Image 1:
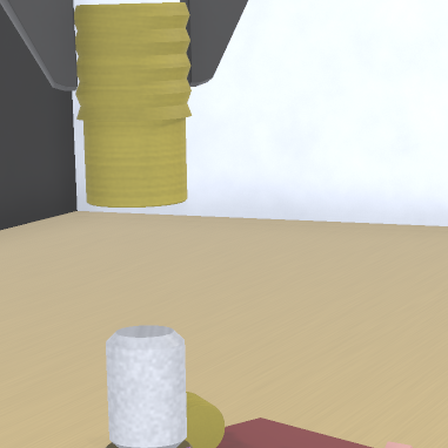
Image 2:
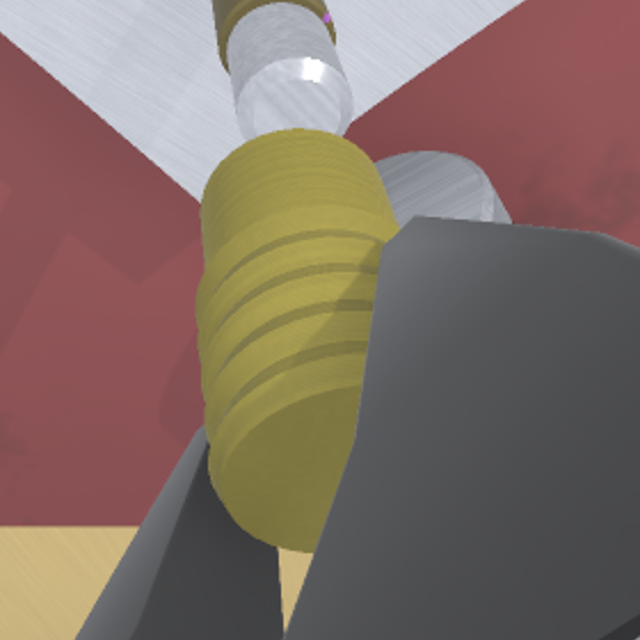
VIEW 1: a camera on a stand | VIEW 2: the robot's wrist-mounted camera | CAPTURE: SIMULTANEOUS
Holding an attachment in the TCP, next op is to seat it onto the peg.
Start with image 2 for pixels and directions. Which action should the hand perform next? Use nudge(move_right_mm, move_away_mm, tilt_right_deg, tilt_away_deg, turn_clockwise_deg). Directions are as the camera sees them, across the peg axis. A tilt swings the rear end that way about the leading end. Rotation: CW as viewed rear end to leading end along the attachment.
nudge(2.9, 3.6, 0, 0, 0)
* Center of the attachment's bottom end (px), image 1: [136, 201]
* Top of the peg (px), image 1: [144, 331]
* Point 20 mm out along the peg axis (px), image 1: [141, 227]
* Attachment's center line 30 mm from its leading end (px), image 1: [131, 38]
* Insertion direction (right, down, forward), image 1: [0.03, 0.96, 0.27]
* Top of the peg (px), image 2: [297, 117]
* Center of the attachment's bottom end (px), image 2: [292, 207]
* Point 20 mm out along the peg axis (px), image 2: [320, 204]
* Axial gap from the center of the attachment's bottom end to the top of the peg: 24.3 mm
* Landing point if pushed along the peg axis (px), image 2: [268, 99]
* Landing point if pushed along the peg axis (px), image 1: [140, 326]
